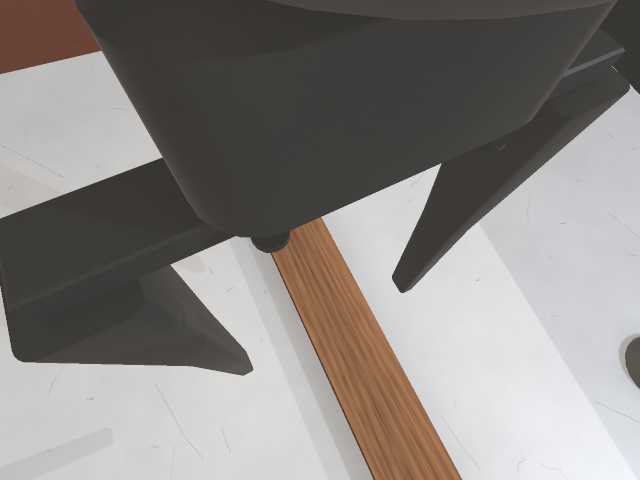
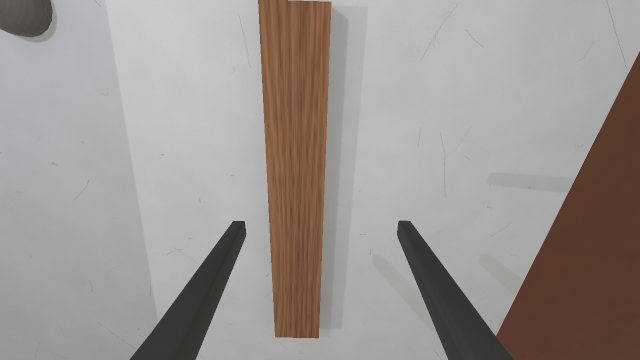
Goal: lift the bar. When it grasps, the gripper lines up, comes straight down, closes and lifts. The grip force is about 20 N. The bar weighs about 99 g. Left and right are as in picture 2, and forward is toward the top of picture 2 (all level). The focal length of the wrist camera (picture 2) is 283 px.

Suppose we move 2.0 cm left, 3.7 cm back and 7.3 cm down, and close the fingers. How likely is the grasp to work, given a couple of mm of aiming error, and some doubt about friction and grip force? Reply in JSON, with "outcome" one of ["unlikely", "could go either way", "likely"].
{"outcome": "unlikely"}

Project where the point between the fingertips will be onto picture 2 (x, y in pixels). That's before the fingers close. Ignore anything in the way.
(293, 216)

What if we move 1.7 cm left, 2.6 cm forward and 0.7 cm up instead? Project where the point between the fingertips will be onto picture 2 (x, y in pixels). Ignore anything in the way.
(279, 180)

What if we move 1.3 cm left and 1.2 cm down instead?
(294, 214)
